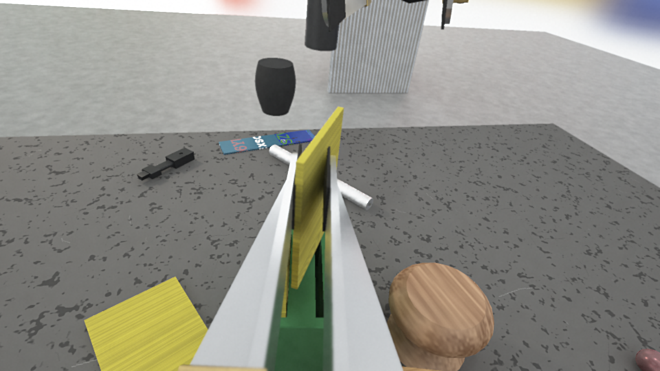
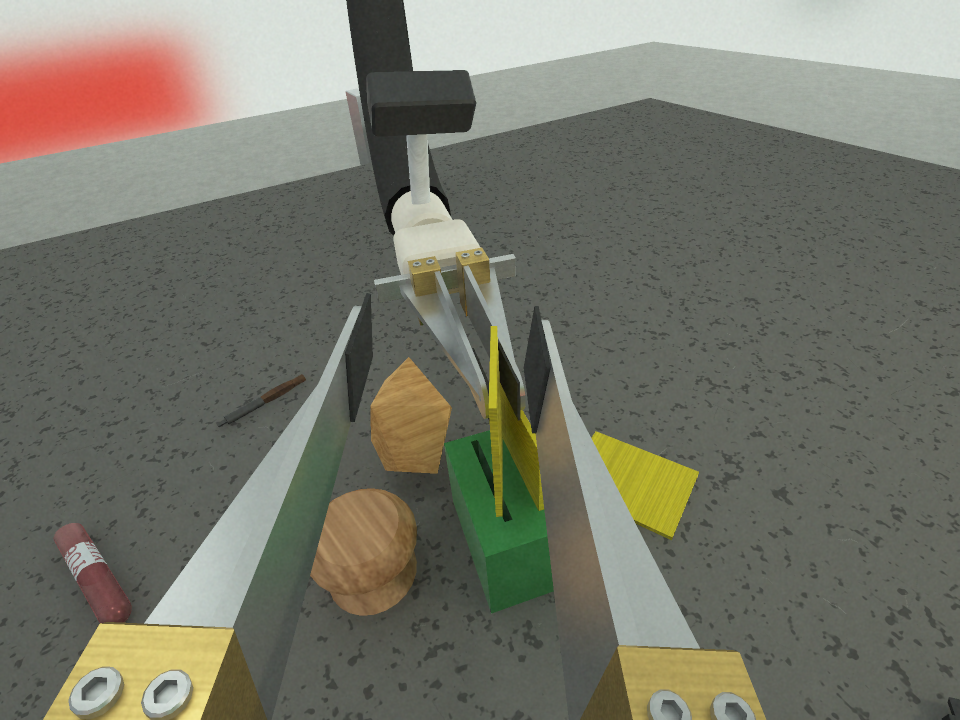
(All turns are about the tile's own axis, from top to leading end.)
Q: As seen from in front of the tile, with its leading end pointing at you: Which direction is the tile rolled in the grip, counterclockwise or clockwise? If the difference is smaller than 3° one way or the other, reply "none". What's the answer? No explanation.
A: Counterclockwise

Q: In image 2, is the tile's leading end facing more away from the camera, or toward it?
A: Away
